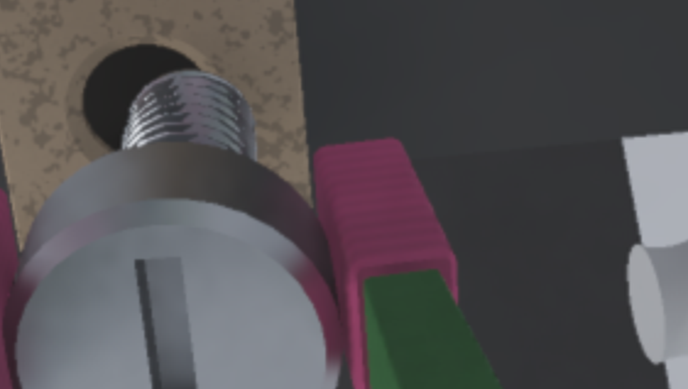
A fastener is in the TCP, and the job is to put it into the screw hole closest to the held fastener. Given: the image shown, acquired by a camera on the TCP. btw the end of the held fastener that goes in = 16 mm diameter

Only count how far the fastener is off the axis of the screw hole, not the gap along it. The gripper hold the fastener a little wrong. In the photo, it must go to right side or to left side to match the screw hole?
Left side

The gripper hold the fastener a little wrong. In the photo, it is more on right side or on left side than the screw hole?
Right side

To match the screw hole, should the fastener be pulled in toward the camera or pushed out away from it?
Pushed out

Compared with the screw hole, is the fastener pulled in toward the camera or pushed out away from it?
Pulled in
